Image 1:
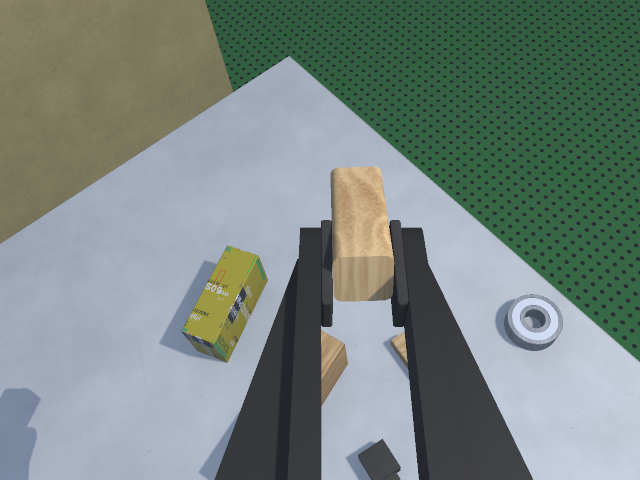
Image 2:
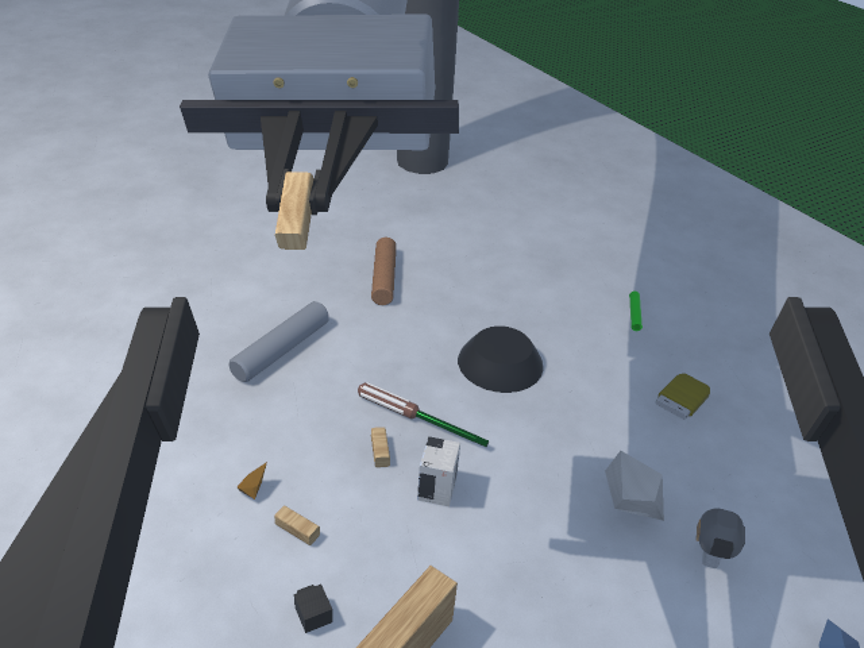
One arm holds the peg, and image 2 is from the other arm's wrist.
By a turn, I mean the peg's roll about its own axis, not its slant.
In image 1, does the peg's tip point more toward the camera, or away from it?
away
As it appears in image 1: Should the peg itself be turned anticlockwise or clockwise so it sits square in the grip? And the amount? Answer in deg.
2 degrees clockwise
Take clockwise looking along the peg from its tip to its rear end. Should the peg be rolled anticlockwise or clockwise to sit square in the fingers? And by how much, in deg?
2 degrees anticlockwise
